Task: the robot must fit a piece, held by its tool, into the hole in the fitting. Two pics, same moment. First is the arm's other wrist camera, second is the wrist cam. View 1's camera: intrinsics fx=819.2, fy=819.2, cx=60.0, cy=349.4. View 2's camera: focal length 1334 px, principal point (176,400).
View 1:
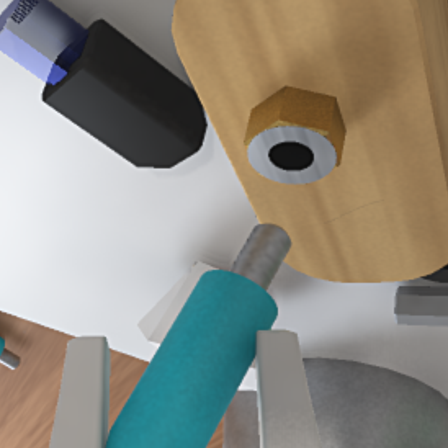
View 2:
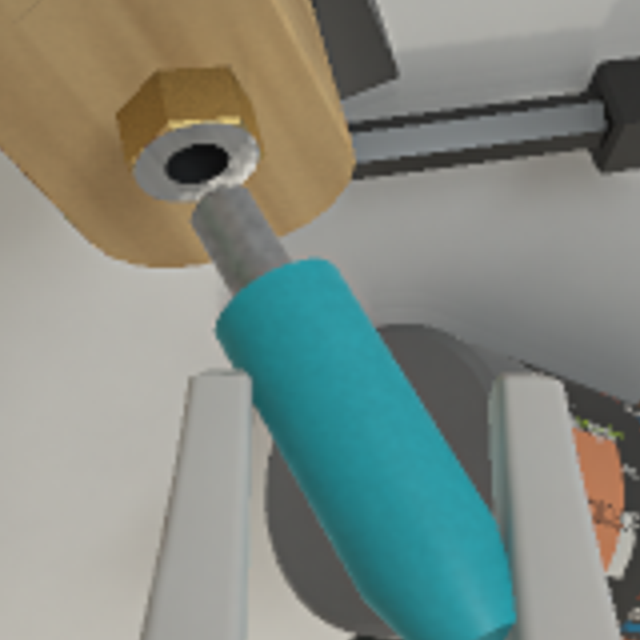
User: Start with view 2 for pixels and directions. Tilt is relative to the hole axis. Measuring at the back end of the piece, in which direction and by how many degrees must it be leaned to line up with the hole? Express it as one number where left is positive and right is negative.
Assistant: +15.2°
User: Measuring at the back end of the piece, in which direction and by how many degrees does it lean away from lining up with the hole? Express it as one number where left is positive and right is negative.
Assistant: -15.2°
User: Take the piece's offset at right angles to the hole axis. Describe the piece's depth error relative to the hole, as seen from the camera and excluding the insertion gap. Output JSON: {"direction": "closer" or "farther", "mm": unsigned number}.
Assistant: {"direction": "closer", "mm": 5.6}
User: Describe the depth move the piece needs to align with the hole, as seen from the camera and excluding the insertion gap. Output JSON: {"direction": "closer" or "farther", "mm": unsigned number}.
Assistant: {"direction": "farther", "mm": 5.6}
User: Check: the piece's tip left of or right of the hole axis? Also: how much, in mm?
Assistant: right, 0.9 mm
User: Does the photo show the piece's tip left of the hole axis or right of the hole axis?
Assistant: right
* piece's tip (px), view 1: (274,233)
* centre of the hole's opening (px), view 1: (291,156)
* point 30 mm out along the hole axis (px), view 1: (250,358)
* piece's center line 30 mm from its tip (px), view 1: (168,419)
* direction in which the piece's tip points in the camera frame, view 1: [0.51, -0.80, 0.32]
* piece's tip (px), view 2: (216,201)
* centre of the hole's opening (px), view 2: (197,163)
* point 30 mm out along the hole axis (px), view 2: (264,466)
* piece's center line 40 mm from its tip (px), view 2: (466,624)
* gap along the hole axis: 8.3 mm
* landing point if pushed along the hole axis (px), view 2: (198,122)
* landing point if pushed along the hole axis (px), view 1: (284,183)
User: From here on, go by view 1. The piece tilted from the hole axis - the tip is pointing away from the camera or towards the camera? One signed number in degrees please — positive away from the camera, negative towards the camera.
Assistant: -0.5
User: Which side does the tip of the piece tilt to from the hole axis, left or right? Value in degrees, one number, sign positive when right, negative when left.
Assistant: 15.2
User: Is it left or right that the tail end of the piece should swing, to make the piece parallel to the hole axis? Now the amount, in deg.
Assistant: right, 15.2 degrees
